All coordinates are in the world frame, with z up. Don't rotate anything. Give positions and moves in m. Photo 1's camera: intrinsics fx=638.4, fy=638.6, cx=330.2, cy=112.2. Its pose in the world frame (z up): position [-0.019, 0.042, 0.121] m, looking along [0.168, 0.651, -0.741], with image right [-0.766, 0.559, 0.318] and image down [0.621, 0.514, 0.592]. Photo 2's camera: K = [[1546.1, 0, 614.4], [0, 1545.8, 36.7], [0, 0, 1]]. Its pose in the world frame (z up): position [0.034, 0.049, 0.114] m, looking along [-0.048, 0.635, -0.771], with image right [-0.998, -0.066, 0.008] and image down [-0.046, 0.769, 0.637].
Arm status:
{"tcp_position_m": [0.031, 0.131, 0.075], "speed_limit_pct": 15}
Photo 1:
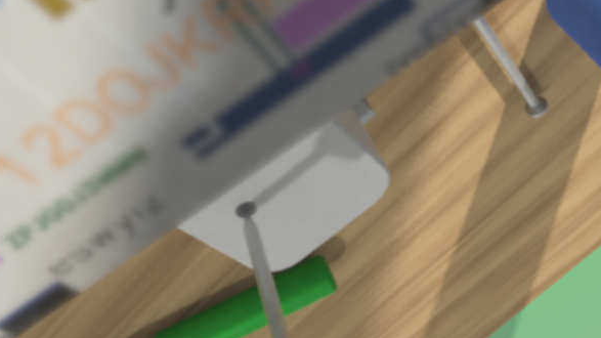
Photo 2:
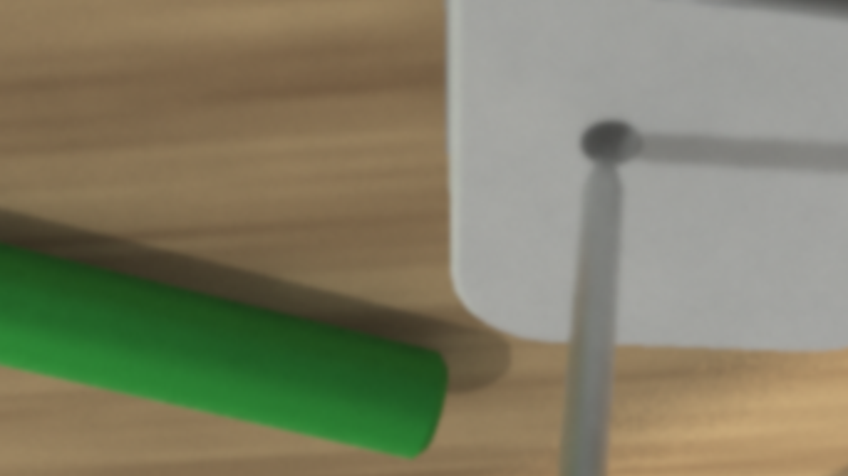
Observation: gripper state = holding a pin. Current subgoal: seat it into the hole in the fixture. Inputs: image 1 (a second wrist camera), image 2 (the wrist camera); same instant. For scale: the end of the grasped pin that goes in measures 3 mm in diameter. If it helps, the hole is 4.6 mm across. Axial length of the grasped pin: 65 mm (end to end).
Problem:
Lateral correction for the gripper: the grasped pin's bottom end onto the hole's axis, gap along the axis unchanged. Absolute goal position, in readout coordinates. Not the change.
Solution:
[0.031, 0.131, 0.075]

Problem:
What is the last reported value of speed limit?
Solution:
15%
